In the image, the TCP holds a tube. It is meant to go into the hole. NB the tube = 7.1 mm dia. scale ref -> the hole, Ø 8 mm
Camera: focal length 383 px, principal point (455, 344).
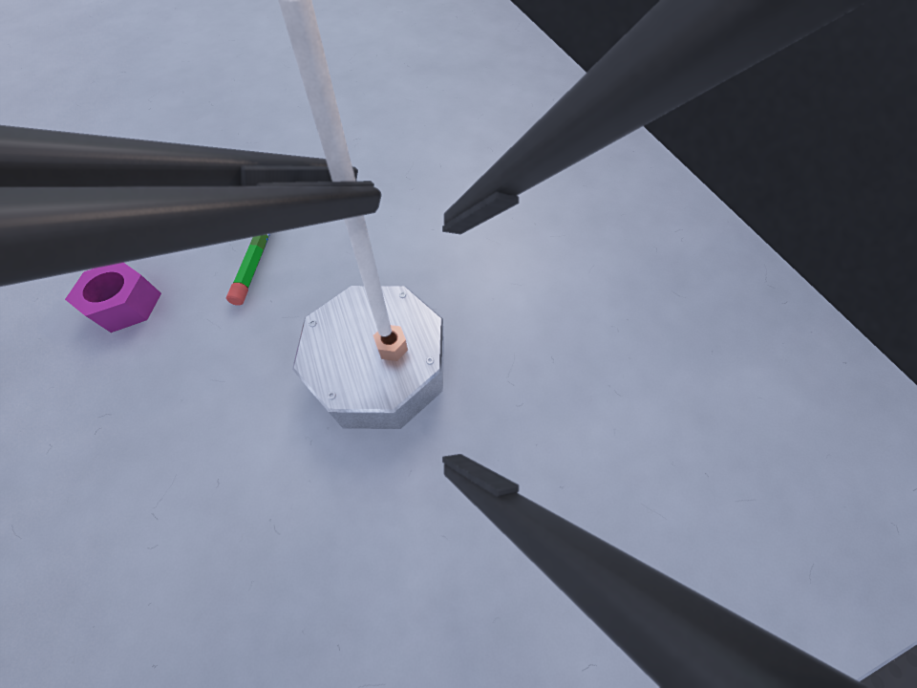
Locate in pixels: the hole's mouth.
(389, 337)
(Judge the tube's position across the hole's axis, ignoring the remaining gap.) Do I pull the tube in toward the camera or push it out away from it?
Pull it in toward the camera, 3.1 mm.
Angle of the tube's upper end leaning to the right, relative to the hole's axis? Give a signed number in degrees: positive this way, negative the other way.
1
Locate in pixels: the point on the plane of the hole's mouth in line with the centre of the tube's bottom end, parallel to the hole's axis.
(385, 333)
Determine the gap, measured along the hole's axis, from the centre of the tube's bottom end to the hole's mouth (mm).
3.0
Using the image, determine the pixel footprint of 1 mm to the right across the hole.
1.9
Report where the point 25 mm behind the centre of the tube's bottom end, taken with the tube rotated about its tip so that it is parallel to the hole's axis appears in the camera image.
(376, 302)
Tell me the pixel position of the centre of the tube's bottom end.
(384, 330)
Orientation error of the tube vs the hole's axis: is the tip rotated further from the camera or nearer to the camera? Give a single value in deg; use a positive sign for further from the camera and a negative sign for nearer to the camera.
-2
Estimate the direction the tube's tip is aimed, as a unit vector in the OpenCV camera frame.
[-0.01, 0.52, 0.86]
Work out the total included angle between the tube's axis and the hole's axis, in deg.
2
